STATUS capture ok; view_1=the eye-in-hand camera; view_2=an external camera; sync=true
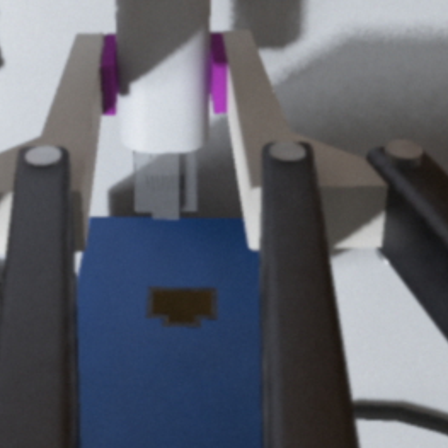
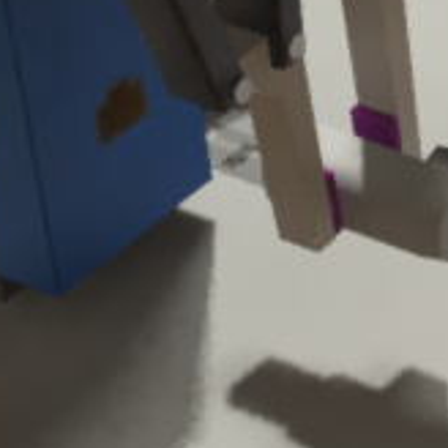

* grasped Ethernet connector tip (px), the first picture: (165, 202)
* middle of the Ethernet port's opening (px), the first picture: (181, 302)
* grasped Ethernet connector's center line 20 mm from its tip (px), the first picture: (164, 110)
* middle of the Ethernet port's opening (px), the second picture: (120, 111)
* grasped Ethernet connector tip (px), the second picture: (227, 138)
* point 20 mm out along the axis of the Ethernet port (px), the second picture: (200, 140)
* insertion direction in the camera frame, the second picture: [-0.82, -0.26, 0.50]
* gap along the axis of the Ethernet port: 24.4 mm
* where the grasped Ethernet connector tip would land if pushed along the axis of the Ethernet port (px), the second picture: (131, 104)
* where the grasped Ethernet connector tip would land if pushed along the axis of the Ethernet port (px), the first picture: (167, 302)
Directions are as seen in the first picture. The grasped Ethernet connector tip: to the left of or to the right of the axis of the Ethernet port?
left
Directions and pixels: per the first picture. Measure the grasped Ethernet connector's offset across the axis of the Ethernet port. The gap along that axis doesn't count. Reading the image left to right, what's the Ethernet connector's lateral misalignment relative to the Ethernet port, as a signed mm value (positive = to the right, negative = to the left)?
-2.9 mm
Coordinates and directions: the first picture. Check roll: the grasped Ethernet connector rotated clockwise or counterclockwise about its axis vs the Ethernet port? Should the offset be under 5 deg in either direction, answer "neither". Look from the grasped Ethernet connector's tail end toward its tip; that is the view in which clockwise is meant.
neither
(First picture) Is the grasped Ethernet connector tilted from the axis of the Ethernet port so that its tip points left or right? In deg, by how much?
left, 0.1 deg
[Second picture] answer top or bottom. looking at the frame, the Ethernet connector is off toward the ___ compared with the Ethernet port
top
